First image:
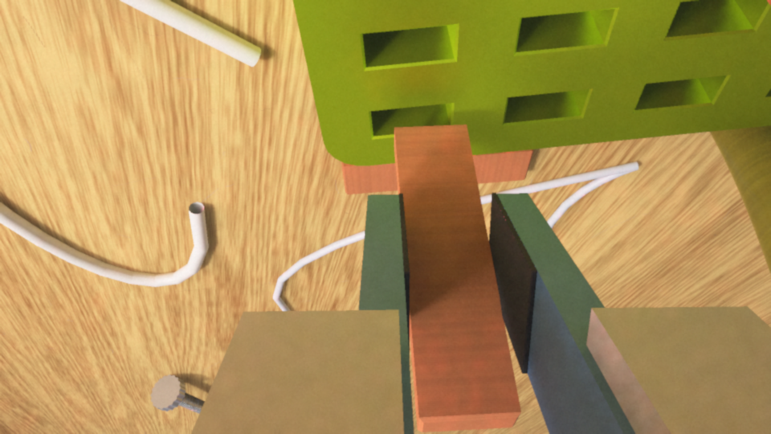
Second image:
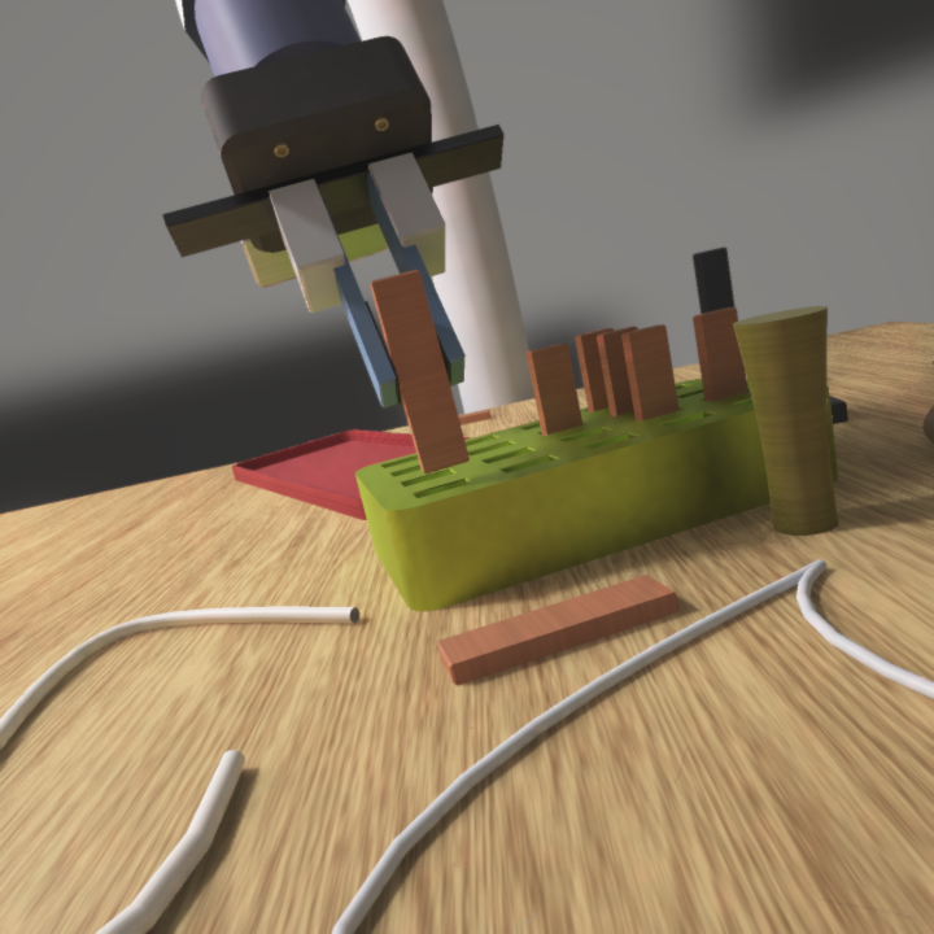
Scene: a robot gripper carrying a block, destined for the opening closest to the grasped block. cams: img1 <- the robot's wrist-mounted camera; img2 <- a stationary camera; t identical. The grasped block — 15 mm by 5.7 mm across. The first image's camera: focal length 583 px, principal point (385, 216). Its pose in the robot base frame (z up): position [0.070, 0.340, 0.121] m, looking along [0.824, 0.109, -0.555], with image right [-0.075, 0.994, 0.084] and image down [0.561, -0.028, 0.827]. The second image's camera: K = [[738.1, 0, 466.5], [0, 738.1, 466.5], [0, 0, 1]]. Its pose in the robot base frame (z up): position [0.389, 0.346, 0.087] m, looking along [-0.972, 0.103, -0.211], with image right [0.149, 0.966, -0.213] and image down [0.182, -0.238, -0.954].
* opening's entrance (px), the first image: (411, 121)
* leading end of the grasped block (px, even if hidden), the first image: (429, 133)
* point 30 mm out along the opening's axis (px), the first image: (428, 237)
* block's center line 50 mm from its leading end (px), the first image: (459, 357)
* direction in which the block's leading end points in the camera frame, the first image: [-0.05, -0.80, 0.60]
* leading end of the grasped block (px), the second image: (446, 467)
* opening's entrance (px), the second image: (442, 488)
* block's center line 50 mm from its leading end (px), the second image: (403, 311)
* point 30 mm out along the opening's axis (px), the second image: (420, 395)
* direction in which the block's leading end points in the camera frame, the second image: [0.26, 0.95, 0.17]
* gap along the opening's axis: 0.57 cm
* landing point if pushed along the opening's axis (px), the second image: (450, 484)
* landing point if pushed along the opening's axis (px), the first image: (426, 113)

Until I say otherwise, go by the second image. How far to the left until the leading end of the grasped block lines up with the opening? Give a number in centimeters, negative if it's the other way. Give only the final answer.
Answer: +0.27

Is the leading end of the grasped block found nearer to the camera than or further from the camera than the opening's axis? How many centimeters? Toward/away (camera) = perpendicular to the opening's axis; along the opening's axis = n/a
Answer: further, 0.26 cm

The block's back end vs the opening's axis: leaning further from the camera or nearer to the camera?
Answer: further

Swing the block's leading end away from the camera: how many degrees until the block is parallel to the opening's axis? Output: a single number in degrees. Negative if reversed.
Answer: +3

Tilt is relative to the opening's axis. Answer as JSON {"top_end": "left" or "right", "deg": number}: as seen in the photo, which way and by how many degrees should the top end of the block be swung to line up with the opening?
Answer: {"top_end": "right", "deg": 2}

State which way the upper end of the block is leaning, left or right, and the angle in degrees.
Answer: Left, 2 degrees

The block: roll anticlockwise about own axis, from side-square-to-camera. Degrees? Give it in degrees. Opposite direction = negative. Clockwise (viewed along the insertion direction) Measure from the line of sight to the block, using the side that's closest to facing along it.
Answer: +8

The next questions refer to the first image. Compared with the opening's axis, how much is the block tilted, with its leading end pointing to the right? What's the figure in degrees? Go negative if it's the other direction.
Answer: +1
